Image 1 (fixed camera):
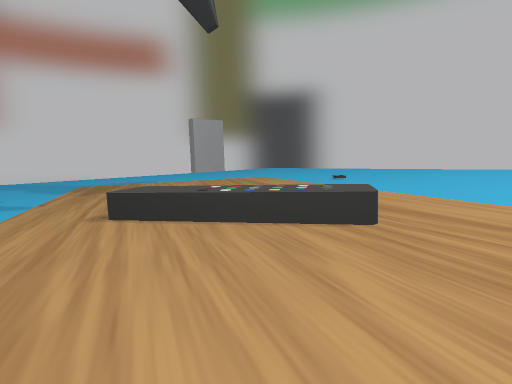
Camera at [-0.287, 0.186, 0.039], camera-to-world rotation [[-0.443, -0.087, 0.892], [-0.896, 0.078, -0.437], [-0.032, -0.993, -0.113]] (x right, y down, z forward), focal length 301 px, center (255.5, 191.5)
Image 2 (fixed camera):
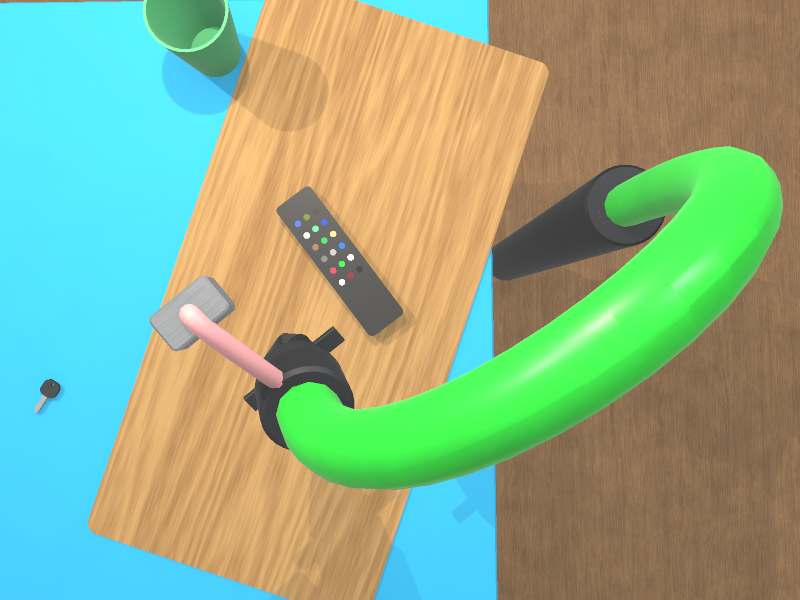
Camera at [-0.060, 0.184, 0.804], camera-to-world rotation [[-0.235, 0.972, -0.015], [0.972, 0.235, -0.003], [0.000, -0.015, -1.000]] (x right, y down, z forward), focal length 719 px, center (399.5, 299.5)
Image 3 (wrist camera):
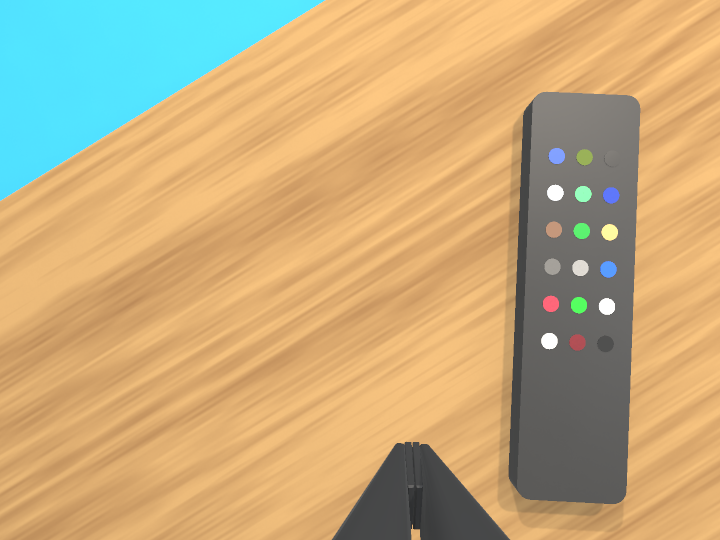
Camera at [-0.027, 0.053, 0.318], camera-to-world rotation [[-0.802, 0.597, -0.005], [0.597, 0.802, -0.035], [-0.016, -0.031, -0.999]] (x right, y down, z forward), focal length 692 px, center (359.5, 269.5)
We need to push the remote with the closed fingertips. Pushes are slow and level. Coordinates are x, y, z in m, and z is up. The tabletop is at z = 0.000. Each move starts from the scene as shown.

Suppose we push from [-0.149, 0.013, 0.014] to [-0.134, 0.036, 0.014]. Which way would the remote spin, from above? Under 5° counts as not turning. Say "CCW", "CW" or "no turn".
no turn

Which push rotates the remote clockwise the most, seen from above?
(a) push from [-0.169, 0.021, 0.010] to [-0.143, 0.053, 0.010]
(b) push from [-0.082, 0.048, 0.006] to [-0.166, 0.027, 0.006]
(b)

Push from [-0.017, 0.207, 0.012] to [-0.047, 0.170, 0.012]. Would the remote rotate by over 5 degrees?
No.
